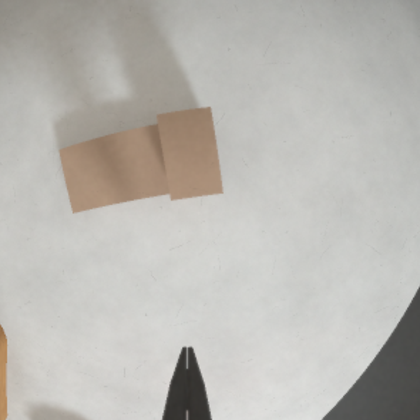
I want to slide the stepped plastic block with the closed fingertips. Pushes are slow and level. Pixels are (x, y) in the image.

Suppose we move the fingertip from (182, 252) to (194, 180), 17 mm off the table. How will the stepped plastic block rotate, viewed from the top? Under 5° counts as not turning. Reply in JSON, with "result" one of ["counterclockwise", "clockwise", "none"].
{"result": "counterclockwise"}
